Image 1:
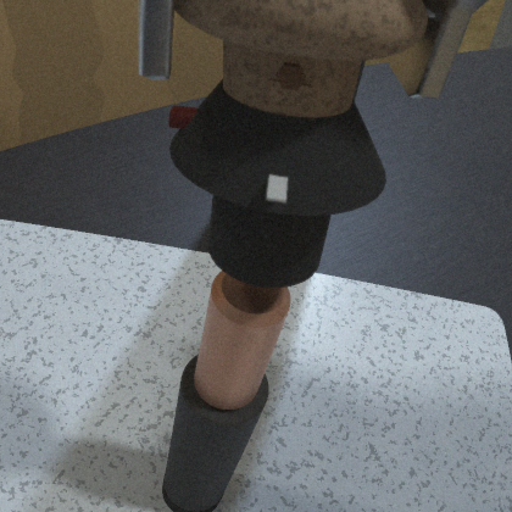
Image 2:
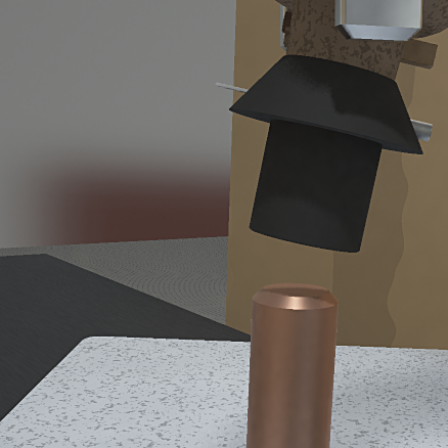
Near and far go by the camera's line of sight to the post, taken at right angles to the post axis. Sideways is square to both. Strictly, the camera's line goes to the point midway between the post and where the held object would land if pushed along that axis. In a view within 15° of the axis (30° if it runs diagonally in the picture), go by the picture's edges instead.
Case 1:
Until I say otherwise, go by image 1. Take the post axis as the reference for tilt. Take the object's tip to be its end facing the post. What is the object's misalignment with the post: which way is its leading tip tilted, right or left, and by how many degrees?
Right, 4 degrees

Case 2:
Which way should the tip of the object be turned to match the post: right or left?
Left

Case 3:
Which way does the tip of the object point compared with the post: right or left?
Right

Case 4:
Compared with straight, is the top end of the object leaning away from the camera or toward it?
Away

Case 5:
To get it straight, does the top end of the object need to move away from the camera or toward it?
Toward

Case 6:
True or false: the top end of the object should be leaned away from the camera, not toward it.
False

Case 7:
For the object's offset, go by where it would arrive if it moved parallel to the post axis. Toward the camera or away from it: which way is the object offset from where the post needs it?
Away
